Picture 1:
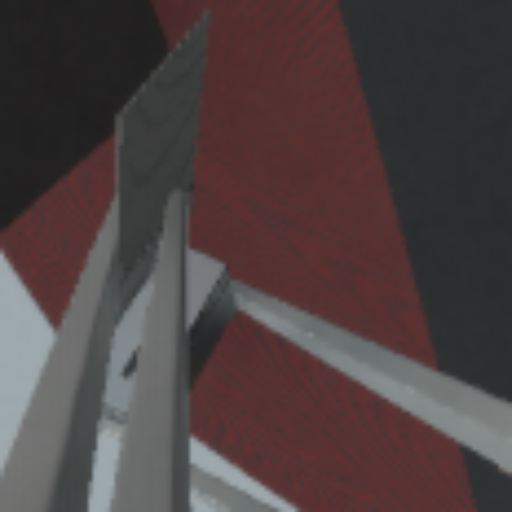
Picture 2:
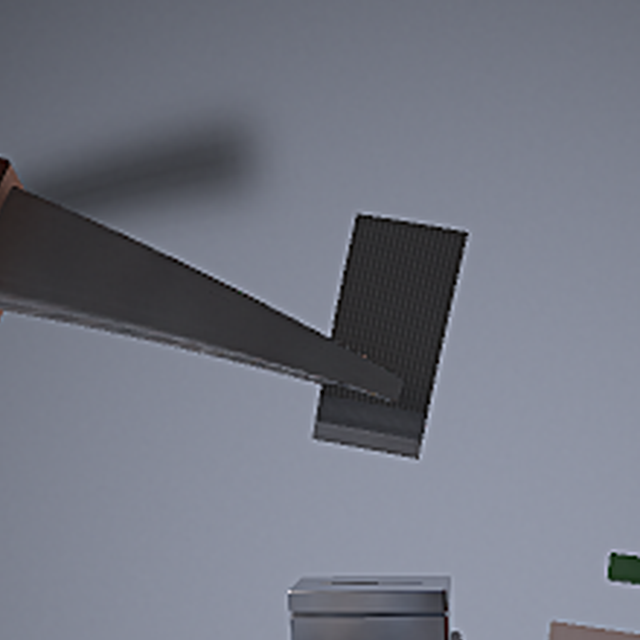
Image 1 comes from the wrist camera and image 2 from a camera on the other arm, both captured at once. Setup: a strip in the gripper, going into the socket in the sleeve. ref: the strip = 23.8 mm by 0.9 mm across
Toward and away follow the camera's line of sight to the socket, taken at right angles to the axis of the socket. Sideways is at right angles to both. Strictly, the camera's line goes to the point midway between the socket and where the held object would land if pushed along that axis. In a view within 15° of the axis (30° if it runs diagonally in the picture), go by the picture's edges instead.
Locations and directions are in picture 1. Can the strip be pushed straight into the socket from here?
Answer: No. Tilt the strip's rear end 12° left and 5° to the near side, pivoting on its tip. Shift the strip 4.0 mm left and 3.2 mm to the far side. Then slide it straight in.
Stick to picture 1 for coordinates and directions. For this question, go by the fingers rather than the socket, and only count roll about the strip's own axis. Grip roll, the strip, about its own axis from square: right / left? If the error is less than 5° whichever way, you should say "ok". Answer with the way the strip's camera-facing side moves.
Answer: left
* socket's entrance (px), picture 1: (154, 325)
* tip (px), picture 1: (154, 266)
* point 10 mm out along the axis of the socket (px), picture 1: (146, 306)
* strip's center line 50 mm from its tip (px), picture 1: (165, 61)
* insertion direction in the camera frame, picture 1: [-0.01, 0.47, 0.88]
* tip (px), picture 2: (365, 448)
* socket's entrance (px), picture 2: (369, 583)
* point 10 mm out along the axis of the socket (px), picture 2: (367, 540)
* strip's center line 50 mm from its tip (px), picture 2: (412, 222)
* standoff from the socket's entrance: 31.5 mm
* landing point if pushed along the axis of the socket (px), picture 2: (370, 588)
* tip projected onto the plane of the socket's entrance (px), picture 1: (179, 331)
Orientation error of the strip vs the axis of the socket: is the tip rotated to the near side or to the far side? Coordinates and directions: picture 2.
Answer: far side
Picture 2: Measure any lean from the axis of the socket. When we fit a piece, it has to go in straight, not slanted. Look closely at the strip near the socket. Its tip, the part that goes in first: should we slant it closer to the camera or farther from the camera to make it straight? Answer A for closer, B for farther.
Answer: A
